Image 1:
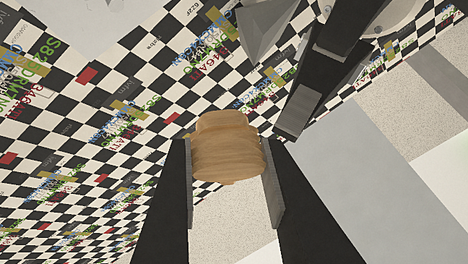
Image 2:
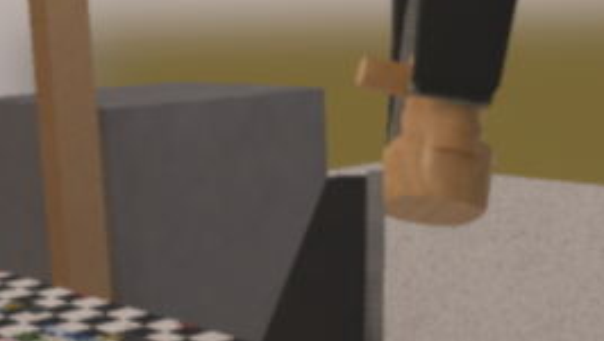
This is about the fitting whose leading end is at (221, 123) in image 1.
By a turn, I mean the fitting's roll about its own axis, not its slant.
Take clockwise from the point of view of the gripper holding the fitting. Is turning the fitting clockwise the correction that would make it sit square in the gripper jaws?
Yes
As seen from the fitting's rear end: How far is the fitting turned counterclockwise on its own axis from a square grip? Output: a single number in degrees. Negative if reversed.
8
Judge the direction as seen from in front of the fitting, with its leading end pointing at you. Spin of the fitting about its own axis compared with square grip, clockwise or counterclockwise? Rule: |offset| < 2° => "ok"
Clockwise
